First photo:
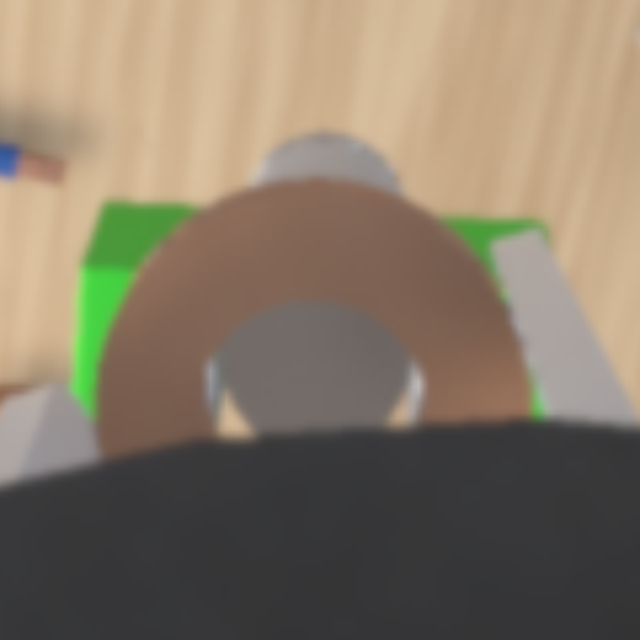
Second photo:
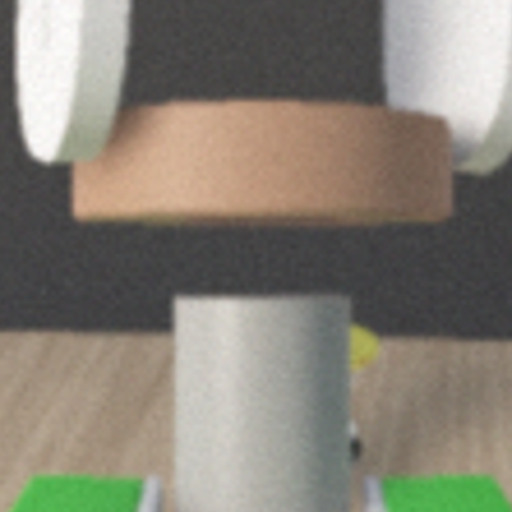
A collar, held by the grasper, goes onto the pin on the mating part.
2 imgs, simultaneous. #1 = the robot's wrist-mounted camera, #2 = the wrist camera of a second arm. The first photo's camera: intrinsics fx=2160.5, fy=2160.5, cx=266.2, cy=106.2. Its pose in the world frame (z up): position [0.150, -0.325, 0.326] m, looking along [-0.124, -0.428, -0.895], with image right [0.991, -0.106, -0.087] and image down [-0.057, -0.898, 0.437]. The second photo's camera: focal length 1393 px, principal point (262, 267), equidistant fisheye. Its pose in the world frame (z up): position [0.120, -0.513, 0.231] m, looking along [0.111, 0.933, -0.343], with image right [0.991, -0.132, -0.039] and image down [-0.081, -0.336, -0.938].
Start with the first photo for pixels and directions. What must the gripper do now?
It's lined up and straight, so guide it straight on.
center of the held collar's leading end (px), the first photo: (314, 383)
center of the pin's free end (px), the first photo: (315, 363)
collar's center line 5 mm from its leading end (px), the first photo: (312, 400)
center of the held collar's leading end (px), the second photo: (262, 219)
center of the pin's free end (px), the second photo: (262, 297)
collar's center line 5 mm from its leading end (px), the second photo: (262, 156)
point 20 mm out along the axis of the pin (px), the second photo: (262, 46)
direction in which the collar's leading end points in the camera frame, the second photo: [0.00, 1.00, 0.01]
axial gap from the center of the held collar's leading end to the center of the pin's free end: 6.2 mm
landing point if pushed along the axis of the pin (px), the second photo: (262, 297)
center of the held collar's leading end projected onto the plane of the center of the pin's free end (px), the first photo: (315, 363)
